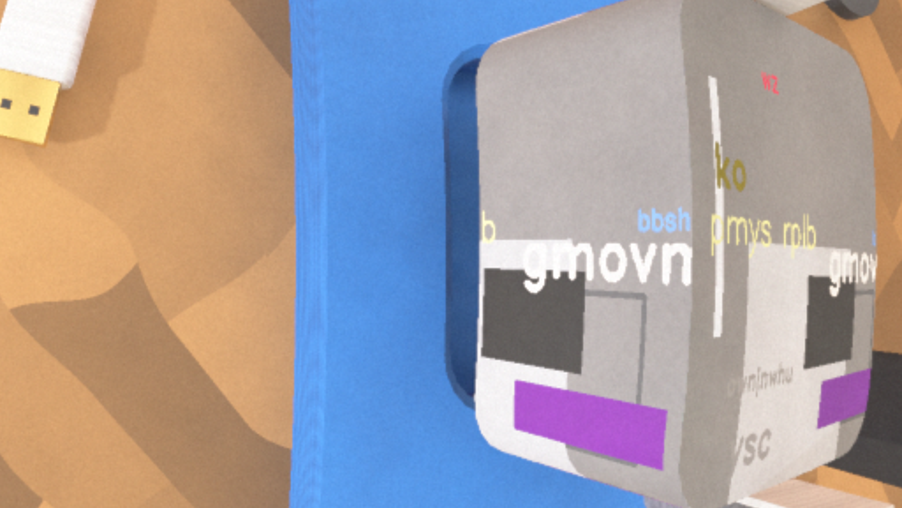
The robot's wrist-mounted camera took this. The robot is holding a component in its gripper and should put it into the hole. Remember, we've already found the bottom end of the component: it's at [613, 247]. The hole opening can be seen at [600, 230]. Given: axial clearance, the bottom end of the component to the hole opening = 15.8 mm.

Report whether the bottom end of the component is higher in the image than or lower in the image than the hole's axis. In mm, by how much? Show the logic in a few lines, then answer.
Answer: Leading end at [613, 247], hole at [600, 230]
Gap along the axis ≈ 15.8 mm
Pushed straight in, it lands at [563, 249]
Its miss has a component of 16.5 px toward the bottom of the picture
Scale that way ≈ 5.63 px/mm
Offset = 16.5 / 5.63 = 2.9 mm
So: 2.9 mm lower
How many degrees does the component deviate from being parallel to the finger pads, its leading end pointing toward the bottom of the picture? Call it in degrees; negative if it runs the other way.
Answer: -3
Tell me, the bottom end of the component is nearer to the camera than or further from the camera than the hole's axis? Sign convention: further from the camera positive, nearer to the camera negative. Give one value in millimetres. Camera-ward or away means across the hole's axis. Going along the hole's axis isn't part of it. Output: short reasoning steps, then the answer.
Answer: Leading end at [613, 247], hole at [600, 230]
Gap along the axis ≈ 15.8 mm
Pushed straight in, it lands at [563, 249]
Its miss has a component of 38.3 px nearer to the camera
Scale that way ≈ 4.38 px/mm
Offset = 38.3 / 4.38 = 8.7 mm
So: -8.7
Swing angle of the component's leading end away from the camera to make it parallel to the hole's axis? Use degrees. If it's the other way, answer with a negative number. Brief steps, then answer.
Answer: If it were straight, the component would be seen about 36° from end-on
It's seen about 51° from end-on
Its back end leans 51 - 36 = 15° further from the camera, so its leading end points nearer to the camera
So: 15
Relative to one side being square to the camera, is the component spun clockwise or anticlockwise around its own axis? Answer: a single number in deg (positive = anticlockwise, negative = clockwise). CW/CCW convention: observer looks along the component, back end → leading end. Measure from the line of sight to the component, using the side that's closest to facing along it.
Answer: -1
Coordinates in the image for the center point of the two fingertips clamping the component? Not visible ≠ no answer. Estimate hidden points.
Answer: [683, 251]
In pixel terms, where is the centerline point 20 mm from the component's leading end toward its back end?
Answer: [714, 248]
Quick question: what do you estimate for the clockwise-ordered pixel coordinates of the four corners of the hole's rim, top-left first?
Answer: [448, 49], [706, 83], [710, 389], [452, 407]
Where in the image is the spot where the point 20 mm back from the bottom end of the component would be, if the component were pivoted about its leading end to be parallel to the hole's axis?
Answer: [693, 244]
